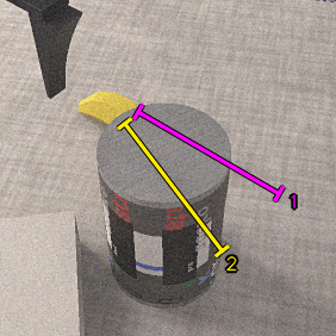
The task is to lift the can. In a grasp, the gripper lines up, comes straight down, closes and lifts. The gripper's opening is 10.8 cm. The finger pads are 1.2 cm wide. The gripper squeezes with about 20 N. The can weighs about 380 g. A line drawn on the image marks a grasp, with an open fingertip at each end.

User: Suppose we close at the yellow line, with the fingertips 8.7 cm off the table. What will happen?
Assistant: It's held firmly, and lifts cleanly.
